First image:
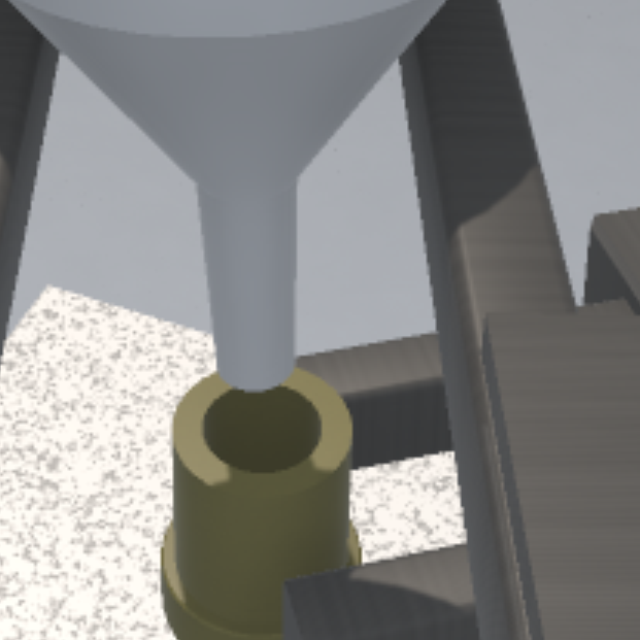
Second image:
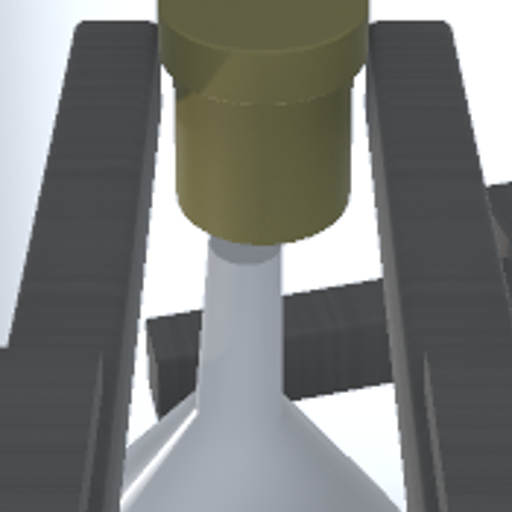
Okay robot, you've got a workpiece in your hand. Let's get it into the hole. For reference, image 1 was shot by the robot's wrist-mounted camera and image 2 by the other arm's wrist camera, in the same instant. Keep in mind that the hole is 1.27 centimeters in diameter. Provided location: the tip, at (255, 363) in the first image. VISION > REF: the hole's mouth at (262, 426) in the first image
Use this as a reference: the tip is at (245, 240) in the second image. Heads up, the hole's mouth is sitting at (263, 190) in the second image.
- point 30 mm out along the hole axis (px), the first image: (263, 192)
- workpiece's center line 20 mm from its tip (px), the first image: (248, 204)
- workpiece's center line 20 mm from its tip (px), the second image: (240, 377)
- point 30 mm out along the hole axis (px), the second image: (263, 405)
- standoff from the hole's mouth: 6.8 mm
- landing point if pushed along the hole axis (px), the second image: (245, 188)
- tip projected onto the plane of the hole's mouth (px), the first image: (255, 413)

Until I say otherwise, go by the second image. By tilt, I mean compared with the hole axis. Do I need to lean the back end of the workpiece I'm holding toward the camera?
Yes.

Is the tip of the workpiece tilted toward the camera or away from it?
toward

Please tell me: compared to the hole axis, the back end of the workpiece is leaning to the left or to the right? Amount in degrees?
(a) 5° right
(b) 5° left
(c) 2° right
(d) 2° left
d

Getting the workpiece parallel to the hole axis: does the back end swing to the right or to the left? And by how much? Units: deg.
right, 2°

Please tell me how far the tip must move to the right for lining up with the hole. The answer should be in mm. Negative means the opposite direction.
2.0

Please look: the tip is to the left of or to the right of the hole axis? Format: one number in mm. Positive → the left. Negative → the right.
2.0

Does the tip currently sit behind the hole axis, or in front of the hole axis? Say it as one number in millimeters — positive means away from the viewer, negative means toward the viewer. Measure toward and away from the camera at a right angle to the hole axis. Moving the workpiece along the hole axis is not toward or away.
0.3

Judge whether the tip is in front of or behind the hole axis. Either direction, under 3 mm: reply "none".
none

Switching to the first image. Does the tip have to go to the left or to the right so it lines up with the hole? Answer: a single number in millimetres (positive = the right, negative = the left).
0.7

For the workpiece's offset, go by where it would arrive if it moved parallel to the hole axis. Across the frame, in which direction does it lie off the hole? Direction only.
left
